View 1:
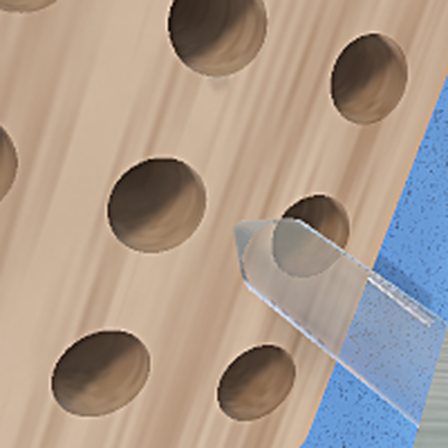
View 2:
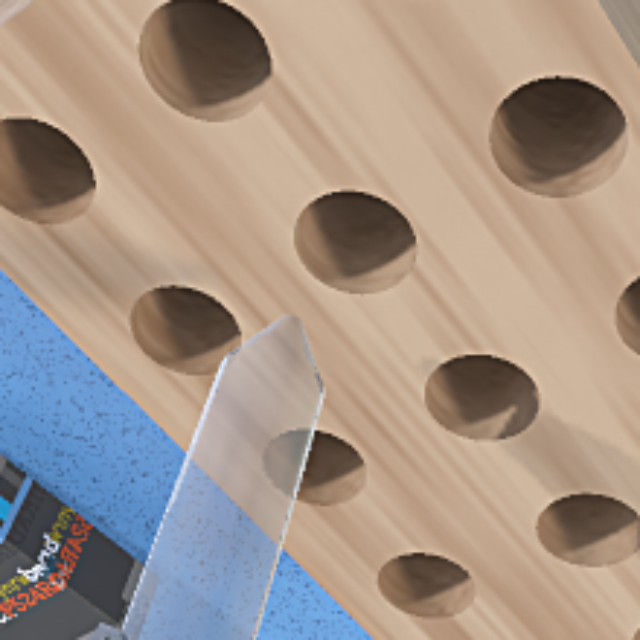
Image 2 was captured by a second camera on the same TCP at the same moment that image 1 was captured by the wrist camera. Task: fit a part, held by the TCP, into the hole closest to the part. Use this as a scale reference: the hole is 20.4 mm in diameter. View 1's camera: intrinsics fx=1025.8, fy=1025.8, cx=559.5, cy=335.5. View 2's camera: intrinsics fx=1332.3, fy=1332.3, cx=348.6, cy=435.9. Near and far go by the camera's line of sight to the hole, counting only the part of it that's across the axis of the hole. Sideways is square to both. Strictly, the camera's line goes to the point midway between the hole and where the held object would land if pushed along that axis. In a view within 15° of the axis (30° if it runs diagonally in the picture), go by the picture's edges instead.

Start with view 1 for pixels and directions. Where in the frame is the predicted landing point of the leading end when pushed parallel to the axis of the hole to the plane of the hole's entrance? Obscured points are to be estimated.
(214, 208)
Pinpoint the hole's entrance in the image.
(158, 206)
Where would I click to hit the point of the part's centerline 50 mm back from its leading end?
(384, 337)
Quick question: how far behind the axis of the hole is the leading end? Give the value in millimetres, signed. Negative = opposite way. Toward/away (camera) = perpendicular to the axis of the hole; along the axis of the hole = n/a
10.2
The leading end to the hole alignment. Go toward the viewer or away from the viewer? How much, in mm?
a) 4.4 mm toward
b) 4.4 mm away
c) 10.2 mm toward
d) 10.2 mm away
c
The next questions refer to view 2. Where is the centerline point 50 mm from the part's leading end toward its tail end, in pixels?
(215, 556)
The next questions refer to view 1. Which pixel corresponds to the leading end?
(242, 229)
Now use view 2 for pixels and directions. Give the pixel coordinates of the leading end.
(290, 324)
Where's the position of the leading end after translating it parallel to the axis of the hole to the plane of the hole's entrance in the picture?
(305, 281)
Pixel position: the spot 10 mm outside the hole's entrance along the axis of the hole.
(344, 281)
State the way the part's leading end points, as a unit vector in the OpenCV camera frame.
[0.17, -0.68, 0.71]
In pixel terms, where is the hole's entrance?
(355, 244)
